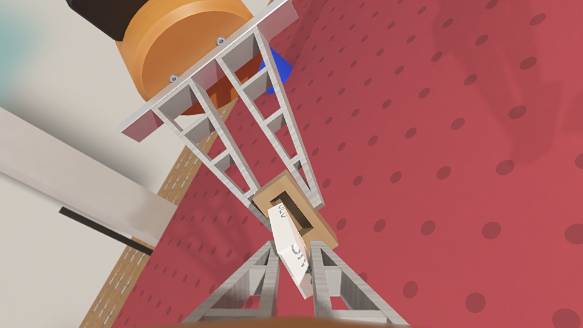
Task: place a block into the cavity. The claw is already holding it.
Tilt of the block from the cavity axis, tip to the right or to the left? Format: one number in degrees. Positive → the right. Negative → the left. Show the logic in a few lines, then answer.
Tip at (285, 224)
30 mm back along its center line: (297, 261)
If it were straight, that would be at (282, 252)
The difference has a component of 15.1 px to the right
At about 3.18 px/mm, that's 15.1 / 3.18 = 4.7 mm
Its back end leans asin(4.7 / 30) = 9° that way, so its tip points to the left
So: -9
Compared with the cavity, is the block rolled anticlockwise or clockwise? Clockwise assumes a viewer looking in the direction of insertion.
clockwise
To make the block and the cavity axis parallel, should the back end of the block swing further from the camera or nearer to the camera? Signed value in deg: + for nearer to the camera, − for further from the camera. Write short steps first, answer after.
Tip at (285, 224)
30 mm back along its center line: (297, 261)
If it were straight, that would be at (282, 252)
The difference has a component of 8.1 px further from the camera
At about 3.04 px/mm, that's 8.1 / 3.04 = 2.7 mm
Its back end leans asin(2.7 / 30) = 5° that way, so its tip points nearer to the camera
So: 5
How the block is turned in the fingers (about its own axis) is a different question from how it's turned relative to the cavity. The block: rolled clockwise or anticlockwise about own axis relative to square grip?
anticlockwise
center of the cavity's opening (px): (291, 214)
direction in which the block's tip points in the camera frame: [-0.14, -0.24, 0.96]
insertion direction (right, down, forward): [0.01, -0.15, 0.99]
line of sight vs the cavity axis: 16°
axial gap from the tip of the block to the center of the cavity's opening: 12.8 mm
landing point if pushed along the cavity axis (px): (286, 215)
